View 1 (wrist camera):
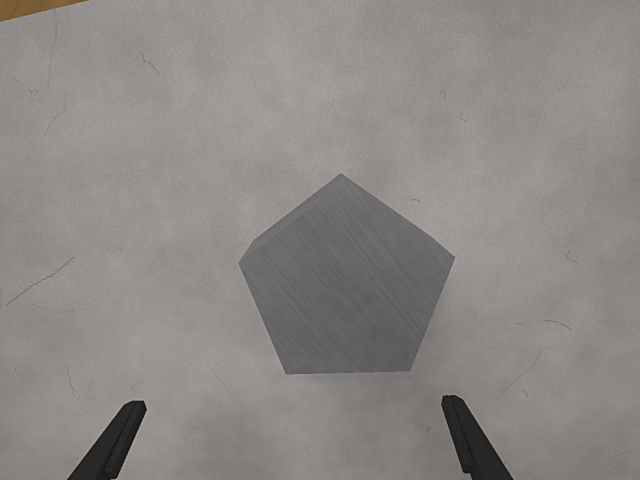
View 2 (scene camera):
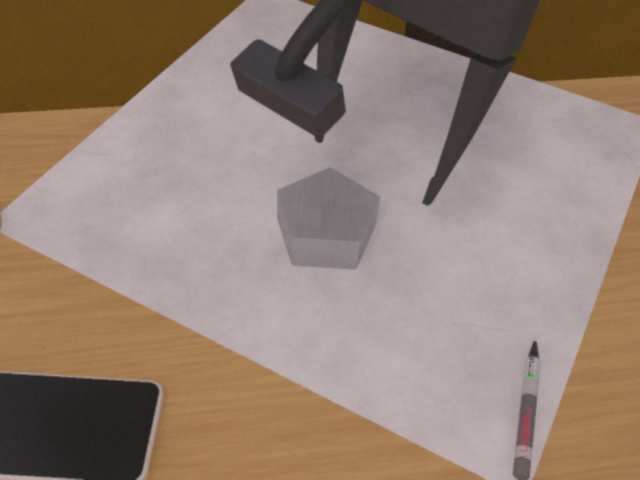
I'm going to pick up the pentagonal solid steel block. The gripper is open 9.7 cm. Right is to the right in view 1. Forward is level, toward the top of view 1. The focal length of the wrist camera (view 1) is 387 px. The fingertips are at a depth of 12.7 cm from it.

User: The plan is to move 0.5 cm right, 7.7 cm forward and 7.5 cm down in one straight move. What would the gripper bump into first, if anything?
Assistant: The pentagonal solid steel block

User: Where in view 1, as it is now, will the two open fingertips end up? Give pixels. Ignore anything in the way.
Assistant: [209, 156] and [416, 152]

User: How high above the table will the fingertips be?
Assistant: -0.9 cm

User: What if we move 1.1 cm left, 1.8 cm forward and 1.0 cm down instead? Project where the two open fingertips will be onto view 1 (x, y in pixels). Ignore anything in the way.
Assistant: [121, 339] and [405, 334]
